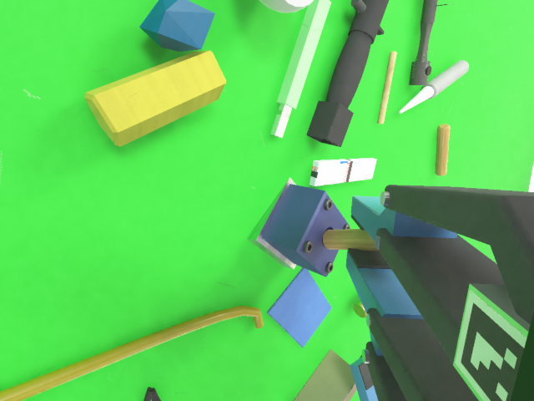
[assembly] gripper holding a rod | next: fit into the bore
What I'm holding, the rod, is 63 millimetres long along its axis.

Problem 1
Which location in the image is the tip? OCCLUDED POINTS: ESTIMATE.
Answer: (327, 239)
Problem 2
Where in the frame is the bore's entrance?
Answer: (328, 237)
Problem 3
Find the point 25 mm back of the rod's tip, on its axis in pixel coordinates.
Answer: (363, 239)
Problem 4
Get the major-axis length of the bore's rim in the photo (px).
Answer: 21 px
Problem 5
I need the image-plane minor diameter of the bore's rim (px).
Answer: 10 px
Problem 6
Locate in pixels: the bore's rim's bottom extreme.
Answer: (325, 247)
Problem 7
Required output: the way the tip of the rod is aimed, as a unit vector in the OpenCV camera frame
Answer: [-0.56, 0.12, 0.82]
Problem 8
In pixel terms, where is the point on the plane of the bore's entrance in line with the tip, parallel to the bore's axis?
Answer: (324, 238)
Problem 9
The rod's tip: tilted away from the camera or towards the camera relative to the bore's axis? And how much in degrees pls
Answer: away, 18°
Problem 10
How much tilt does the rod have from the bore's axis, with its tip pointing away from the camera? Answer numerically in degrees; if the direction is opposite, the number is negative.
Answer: +18
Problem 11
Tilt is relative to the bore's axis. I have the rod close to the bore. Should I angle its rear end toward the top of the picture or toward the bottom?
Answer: Bottom
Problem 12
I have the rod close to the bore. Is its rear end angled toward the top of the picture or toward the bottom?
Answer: Top
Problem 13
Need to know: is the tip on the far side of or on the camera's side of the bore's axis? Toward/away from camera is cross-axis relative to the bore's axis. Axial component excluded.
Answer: camera's side
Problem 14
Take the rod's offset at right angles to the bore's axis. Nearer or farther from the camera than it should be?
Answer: nearer
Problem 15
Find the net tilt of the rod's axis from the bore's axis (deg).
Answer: 22°
